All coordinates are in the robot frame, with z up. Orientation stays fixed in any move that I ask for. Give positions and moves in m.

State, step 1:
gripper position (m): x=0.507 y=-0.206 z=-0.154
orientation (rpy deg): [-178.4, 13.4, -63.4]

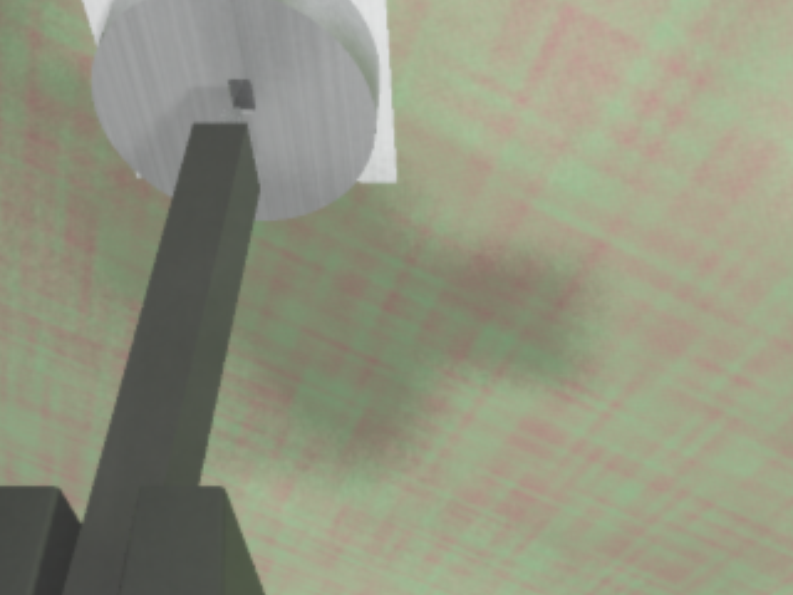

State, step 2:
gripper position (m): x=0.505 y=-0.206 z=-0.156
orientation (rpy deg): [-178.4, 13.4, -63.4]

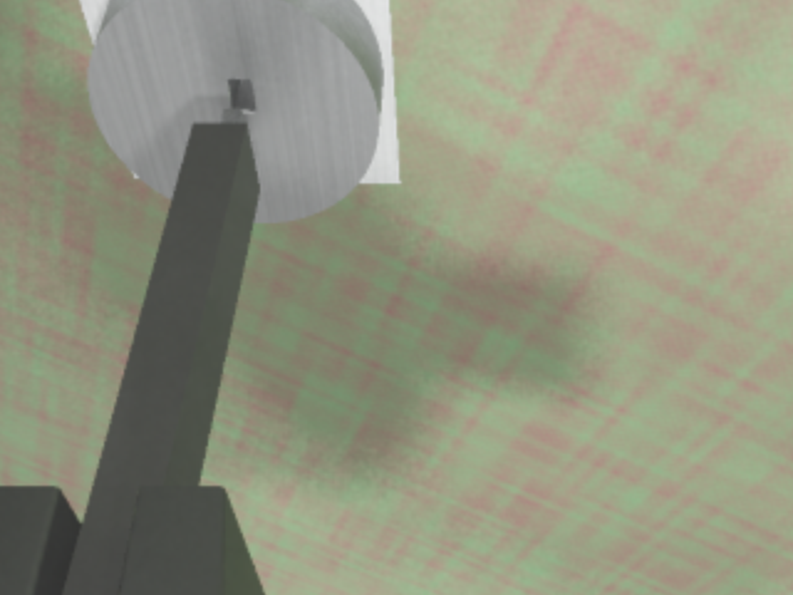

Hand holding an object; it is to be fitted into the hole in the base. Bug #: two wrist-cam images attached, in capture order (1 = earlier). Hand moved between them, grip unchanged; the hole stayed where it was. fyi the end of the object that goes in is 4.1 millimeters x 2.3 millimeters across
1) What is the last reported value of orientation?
[-178.4, 13.4, -63.4]

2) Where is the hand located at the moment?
x=0.505 y=-0.206 z=-0.156
